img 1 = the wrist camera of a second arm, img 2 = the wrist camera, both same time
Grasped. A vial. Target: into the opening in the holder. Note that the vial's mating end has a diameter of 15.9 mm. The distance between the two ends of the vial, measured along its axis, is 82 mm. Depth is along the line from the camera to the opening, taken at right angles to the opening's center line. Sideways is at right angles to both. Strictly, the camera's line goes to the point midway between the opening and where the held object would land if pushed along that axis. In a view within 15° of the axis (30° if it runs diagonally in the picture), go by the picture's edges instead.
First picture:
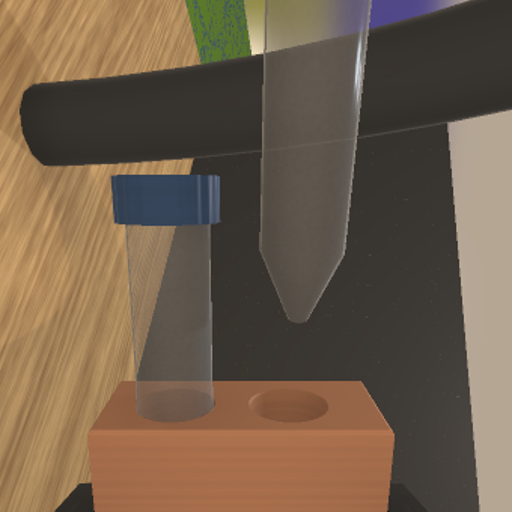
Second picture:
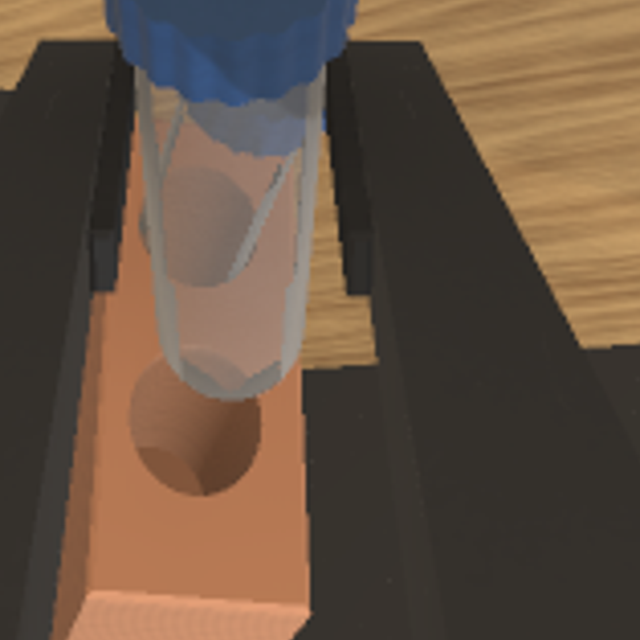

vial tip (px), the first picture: [297, 318]
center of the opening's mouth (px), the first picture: [288, 404]
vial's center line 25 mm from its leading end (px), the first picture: [305, 192]
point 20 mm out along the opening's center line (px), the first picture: [291, 312]
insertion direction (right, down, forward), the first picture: [0.00, 0.96, 0.28]
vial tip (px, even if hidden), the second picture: [230, 371]
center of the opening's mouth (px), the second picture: [195, 417]
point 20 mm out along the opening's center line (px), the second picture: [227, 352]
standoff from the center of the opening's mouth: 19 mm
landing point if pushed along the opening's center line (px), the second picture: [201, 431]
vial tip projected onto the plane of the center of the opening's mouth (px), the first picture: [294, 402]
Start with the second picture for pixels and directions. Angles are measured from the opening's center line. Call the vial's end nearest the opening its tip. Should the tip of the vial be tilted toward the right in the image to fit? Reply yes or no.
no
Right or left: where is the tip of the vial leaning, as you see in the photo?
right
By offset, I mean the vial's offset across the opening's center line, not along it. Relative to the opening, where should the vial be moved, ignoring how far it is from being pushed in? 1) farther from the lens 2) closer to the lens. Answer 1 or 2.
1
